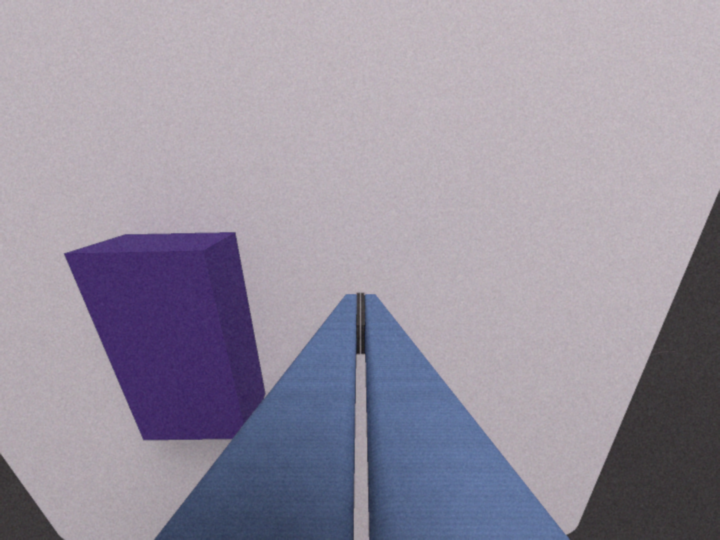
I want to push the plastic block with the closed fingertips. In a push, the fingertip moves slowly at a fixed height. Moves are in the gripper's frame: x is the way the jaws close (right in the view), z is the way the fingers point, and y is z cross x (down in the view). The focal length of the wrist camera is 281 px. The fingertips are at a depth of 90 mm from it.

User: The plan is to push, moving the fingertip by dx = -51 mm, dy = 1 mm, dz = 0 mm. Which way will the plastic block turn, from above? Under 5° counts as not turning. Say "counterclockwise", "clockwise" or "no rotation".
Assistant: counterclockwise
